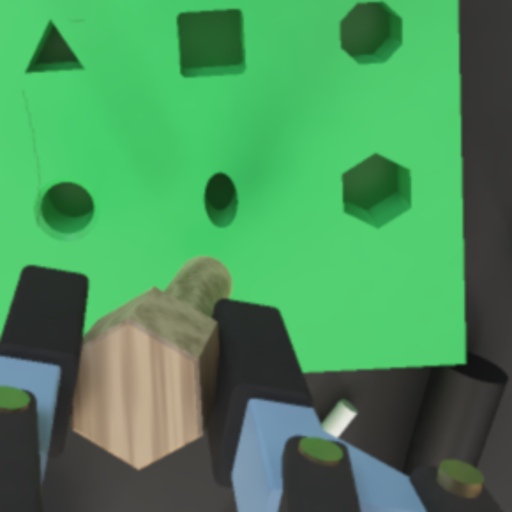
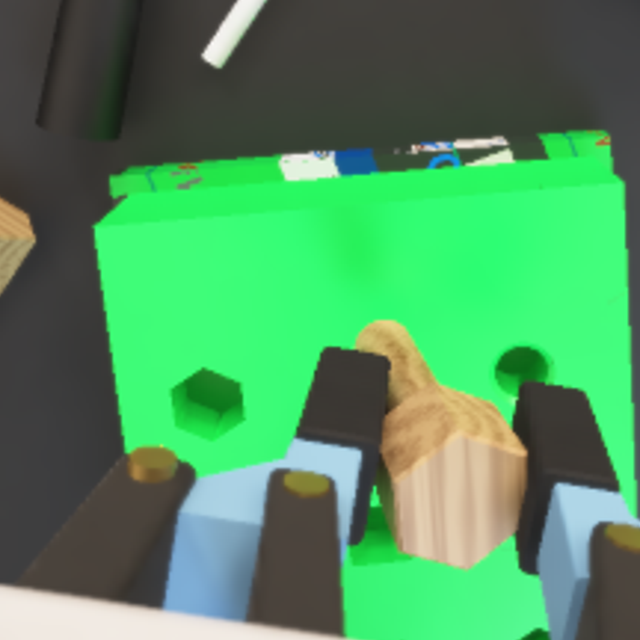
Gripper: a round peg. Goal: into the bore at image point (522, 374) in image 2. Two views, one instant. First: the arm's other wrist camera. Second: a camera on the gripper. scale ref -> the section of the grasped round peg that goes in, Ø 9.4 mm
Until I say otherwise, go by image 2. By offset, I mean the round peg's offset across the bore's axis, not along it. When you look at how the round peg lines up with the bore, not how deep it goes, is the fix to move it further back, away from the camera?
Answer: Yes
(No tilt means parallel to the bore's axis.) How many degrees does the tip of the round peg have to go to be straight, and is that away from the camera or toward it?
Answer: 5°, away from the camera
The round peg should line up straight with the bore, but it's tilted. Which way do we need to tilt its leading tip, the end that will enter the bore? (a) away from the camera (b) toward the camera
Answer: a
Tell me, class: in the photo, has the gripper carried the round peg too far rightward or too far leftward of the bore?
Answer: It has carried it too far leftward.
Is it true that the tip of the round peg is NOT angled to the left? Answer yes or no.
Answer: no
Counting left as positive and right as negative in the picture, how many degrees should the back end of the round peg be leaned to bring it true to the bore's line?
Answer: 11°
